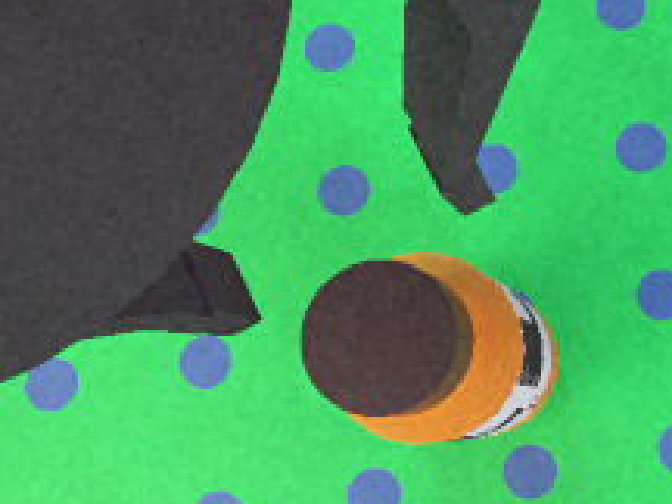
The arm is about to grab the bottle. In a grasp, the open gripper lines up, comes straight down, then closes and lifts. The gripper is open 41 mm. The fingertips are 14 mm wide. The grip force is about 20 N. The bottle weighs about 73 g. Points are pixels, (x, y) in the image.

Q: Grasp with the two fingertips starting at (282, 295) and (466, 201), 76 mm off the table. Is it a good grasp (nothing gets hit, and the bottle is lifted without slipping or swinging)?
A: No
